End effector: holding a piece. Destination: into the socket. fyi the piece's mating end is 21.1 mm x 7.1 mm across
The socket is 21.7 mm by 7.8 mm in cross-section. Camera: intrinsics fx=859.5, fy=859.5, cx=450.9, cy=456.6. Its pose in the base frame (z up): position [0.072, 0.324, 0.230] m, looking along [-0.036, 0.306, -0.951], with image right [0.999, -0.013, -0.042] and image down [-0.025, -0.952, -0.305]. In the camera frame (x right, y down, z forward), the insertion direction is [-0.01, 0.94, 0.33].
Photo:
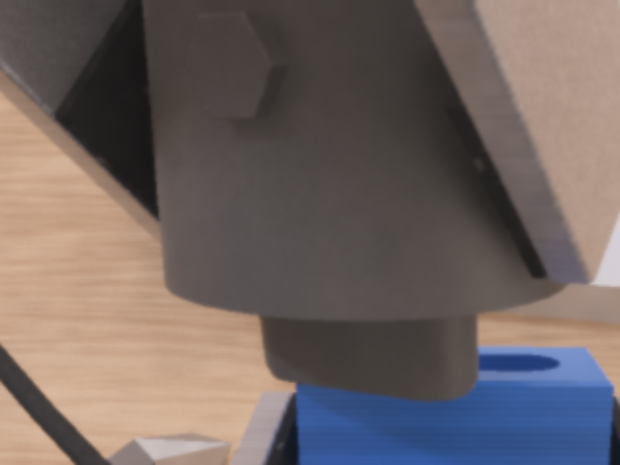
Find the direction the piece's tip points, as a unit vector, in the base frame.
[0.00, -0.73, -0.68]

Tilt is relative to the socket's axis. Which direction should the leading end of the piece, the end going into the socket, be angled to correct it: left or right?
left

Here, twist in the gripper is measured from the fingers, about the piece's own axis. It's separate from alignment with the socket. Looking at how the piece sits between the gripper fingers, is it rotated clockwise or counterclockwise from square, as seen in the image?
Counterclockwise

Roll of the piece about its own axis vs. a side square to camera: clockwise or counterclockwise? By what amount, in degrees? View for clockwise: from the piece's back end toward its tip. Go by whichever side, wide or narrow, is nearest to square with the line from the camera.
Clockwise, 33 degrees

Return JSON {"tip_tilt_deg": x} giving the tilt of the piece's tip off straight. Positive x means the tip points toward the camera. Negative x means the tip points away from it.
{"tip_tilt_deg": -5}

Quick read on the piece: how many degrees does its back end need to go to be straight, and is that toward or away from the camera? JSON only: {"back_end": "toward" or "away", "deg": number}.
{"back_end": "away", "deg": 5}

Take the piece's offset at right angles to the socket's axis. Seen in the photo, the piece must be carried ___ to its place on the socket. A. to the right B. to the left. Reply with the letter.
A

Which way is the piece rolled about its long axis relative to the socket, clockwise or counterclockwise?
Clockwise

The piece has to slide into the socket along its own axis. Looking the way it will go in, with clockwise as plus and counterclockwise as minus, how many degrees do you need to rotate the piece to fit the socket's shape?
-26°

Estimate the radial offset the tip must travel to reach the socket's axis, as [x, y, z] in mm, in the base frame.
[7.4, 6.3, -8.8]

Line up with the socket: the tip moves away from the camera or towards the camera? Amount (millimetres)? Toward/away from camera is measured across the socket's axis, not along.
Away, 10.3 mm

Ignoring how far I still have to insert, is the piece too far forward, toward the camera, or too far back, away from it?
It's too far forward.

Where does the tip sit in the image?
(369,378)

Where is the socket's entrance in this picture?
(454,361)

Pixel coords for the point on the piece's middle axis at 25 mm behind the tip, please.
(345,75)

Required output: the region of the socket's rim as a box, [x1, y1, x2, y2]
[348, 353, 560, 371]

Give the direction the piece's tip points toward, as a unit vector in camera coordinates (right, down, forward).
[0.04, 0.91, 0.42]

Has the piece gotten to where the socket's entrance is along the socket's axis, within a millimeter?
Yes

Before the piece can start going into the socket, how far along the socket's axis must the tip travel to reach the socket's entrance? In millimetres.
0.9 mm

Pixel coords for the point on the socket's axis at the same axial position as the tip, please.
(454,353)

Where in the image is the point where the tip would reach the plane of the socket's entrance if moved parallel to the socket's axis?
(369,388)
